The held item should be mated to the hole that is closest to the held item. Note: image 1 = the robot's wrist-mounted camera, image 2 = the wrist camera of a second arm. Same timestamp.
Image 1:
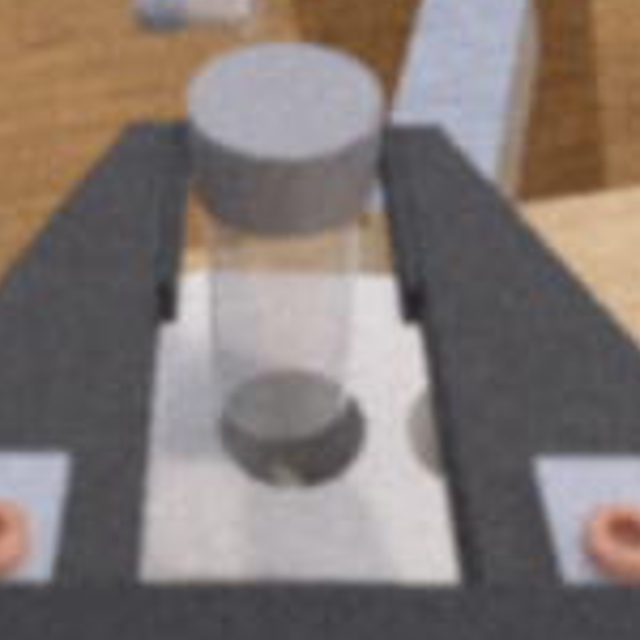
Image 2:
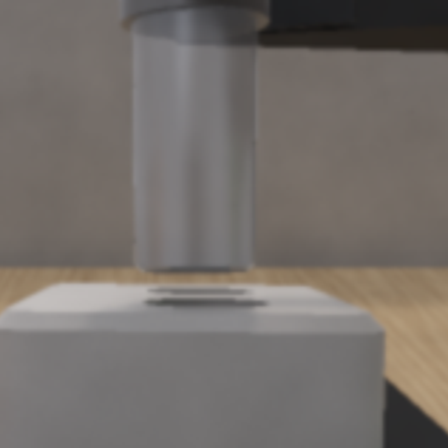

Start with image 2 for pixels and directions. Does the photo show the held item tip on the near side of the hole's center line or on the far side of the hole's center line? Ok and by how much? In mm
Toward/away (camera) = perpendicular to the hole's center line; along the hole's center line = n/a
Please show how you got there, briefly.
Image 2: tip at (194, 270), hole at (206, 302)
Image 1: tip at (280, 389), hole at (292, 426)
Let g be the gap along the axis, d the offset away from image 2's camera, and s the offset to the right in image 2
s ≈ -1.7 mm
In image 2 it looks 4.4 mm out along the axis: 1.0 g + 0.08 d = 4.4
In image 1 it looks -1.6 mm across the axis (right is positive): 1.0 d - 0.03 s = -1.6
Solving: g = 4.5 mm, d = -1.7 mm
Answer: Near side, 1.7 mm

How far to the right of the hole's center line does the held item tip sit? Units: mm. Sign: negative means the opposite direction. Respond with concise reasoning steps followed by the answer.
Tip at (194, 270), hole at (206, 302)
Gap along the axis ≈ 4.5 mm
Pushed straight in, it lands at (194, 303)
Its miss has a component of 11.8 px left
Scale that way ≈ 7.11 px/mm
Offset = 11.8 / 7.11 = 1.7 mm
Answer: -1.7

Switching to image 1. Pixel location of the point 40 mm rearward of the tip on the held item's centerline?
(284, 126)

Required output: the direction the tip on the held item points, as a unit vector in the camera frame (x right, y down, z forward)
[0.00, 0.83, 0.55]

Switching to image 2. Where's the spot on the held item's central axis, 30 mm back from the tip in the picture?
(194, 50)

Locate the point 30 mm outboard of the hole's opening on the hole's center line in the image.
(209, 86)

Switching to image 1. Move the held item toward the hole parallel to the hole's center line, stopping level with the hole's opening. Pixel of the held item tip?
(279, 414)

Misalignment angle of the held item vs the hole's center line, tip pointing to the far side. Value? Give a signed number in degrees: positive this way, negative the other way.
-1

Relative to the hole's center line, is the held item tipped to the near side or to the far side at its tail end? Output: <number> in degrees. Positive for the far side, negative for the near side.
1
